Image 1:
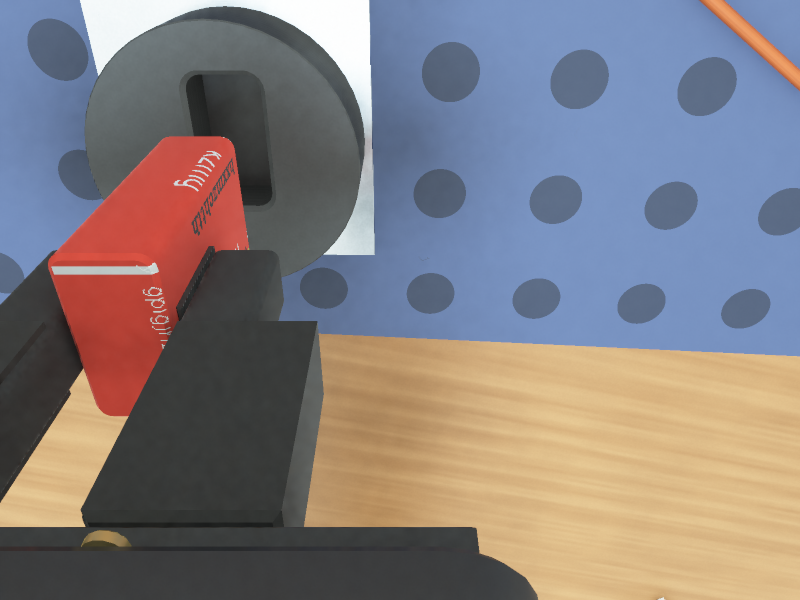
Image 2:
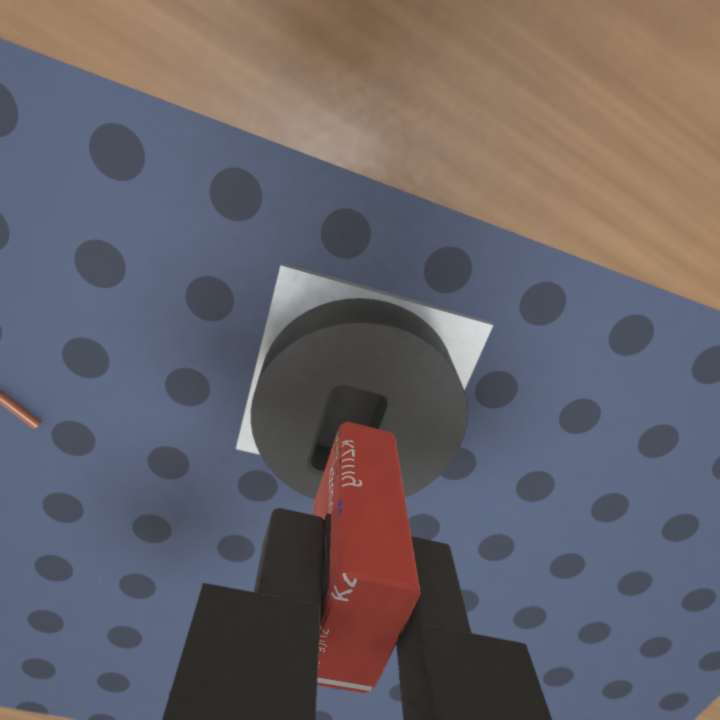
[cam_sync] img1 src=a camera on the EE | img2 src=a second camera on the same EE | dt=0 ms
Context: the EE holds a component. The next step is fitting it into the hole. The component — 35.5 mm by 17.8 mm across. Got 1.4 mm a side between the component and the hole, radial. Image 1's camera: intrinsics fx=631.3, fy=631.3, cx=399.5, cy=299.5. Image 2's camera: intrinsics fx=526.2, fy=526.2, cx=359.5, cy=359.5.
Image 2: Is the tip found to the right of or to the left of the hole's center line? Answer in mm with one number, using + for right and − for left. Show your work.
Tip at (353, 471), hole at (348, 436)
Gap along the axis ≈ 28.3 mm
Pushed straight in, it lands at (351, 422)
Its miss has a component of 3.9 px right
Scale that way ≈ 2.74 px/mm
Offset = 3.9 / 2.74 = 1.4 mm
Answer: 1.4

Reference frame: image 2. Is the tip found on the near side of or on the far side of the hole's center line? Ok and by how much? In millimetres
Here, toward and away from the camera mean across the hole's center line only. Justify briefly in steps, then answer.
Image 2: tip at (353, 471), hole at (348, 436)
Image 1: tip at (208, 204), hole at (229, 145)
Let g be the gap along the axis, d the offset away from image 2's camera, and s the offset to the right in image 2
s ≈ 1.4 mm
In image 2 it looks 11.2 mm out along the axis: 0.57 g + 0.82 d - 0.01 s = 11.2
In image 1 it looks 15.1 mm out along the axis: 0.4 g - 0.48 d + 0.78 s = 15.1
Solving: g = 28.0 mm, d = -5.8 mm
Answer: near side, 5.8 mm

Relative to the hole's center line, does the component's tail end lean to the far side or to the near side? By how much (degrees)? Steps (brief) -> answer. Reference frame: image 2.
If it were straight, the component would be seen about 38° from end-on
It's seen about 37° from end-on
Its tail end leans 38 - 37 = 1° to the near side, so its tip points to the far side
Answer: near side, 1 degree

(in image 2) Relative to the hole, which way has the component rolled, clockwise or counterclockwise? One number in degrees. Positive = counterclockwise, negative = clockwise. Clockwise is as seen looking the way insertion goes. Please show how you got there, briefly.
Across its tip, its midline runs from (328, 466) to (377, 477)
Matched to the hole, that would run from (328, 466) to (377, 477)
So it's rolled about 0°
Answer: 0

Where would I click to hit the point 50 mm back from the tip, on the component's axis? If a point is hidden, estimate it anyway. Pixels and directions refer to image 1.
(139, 317)

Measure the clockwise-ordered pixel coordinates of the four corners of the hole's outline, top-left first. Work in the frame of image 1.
(181, 75), (257, 75), (273, 207), (204, 207)

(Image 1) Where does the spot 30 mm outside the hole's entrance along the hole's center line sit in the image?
(200, 184)

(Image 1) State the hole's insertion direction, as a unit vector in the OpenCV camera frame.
[0.01, -0.53, 0.85]

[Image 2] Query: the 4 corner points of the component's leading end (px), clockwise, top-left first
(343, 421), (394, 434), (361, 517), (314, 507)

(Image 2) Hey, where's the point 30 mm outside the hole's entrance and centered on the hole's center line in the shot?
(349, 490)

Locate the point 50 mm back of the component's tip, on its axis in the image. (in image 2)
(357, 606)

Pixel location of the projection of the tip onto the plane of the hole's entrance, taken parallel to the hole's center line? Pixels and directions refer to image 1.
(234, 165)

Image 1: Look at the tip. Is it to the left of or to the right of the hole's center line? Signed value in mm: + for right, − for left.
0.4
